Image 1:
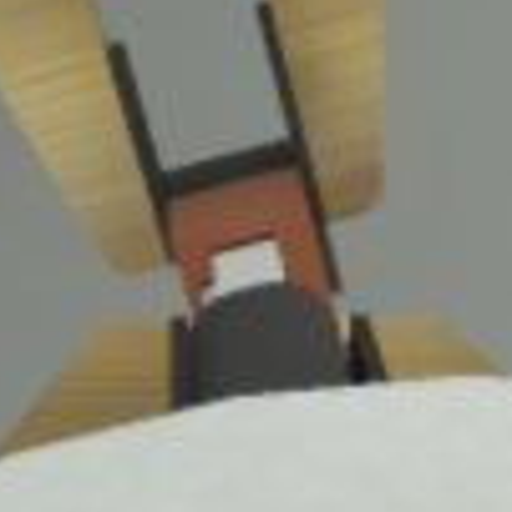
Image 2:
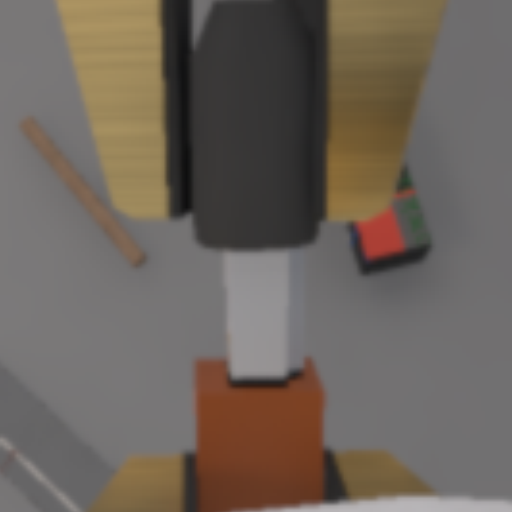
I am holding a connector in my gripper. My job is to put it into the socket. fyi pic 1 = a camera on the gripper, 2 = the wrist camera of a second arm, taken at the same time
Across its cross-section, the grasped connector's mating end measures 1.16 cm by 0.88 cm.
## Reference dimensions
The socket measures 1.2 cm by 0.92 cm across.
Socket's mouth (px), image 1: (257, 292)
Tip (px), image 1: (258, 296)
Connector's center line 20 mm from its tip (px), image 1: (269, 371)
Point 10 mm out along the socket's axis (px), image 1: (262, 327)
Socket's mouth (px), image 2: (255, 373)
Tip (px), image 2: (256, 365)
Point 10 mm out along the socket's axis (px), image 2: (255, 291)
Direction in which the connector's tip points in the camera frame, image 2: [0.03, 0.94, 0.34]
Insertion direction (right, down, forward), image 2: [0.03, 0.94, 0.34]
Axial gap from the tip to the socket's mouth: 1.0 mm
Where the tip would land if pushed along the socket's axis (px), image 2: (256, 373)
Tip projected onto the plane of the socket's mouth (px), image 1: (257, 292)
